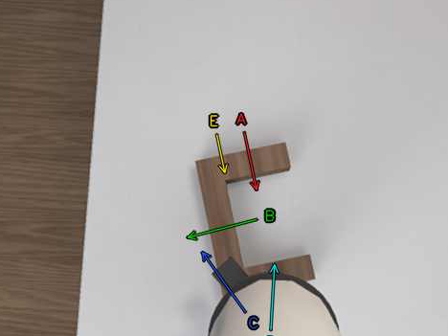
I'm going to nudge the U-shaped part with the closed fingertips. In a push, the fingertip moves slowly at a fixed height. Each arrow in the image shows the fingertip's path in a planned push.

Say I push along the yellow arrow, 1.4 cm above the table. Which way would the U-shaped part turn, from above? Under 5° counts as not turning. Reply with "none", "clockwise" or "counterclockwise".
none
